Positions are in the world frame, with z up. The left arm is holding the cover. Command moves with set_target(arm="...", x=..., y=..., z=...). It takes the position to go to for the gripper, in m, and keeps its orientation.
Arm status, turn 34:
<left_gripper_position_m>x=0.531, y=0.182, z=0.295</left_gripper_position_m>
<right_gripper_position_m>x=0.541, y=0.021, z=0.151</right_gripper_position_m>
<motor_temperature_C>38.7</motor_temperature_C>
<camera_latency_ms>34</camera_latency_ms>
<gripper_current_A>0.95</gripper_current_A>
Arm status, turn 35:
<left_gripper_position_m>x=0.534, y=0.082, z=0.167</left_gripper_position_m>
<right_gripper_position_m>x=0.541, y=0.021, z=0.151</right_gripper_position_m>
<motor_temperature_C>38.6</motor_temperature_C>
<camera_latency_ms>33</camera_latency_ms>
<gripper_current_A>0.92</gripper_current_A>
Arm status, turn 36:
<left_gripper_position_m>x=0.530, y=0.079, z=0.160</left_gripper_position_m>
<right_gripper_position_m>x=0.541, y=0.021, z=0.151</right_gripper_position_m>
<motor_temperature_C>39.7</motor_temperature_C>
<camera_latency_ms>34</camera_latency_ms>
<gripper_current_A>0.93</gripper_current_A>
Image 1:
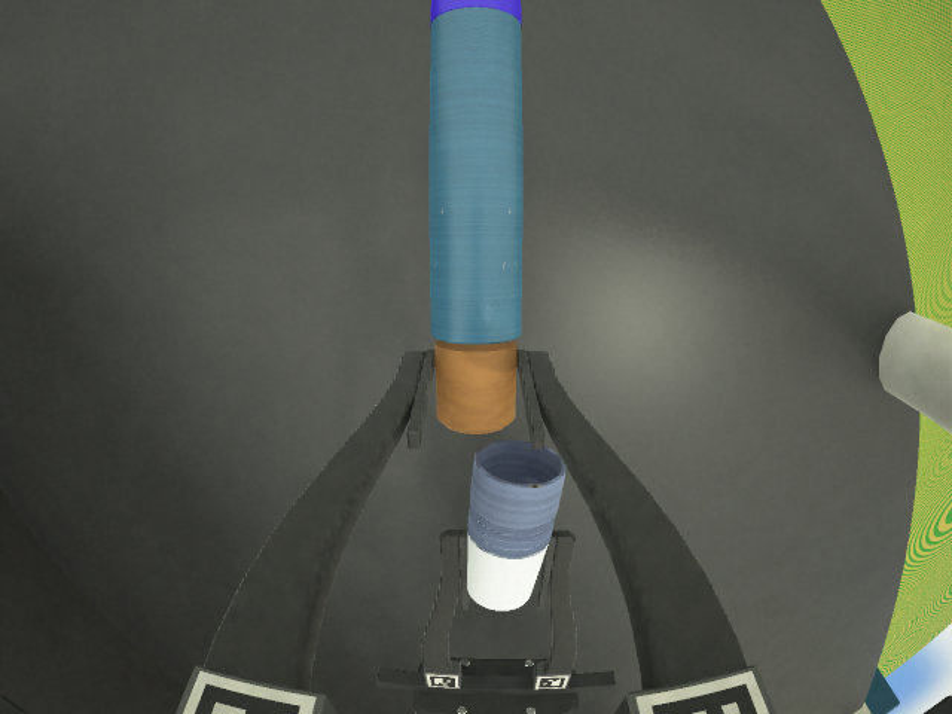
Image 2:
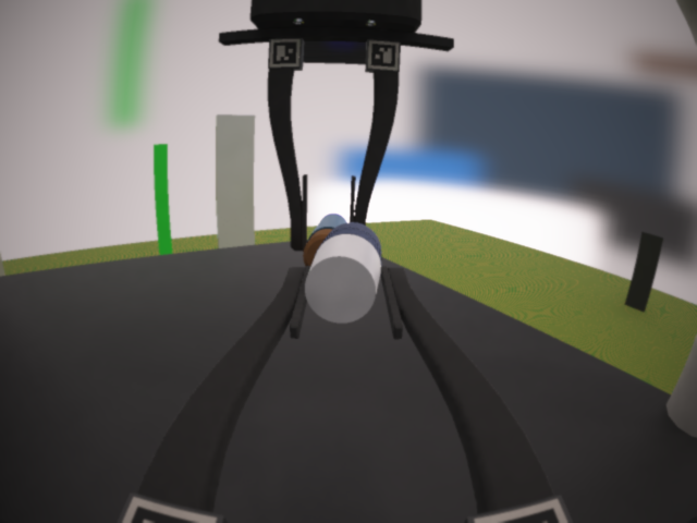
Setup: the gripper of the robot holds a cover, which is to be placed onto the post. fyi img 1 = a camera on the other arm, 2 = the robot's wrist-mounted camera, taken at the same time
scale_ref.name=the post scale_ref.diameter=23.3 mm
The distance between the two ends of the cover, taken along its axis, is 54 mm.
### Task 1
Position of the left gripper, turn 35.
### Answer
x=0.534, y=0.082, z=0.167
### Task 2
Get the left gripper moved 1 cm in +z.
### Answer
set_target(arm="left", x=0.530, y=0.079, z=0.170)
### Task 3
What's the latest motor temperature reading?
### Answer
39.7 C
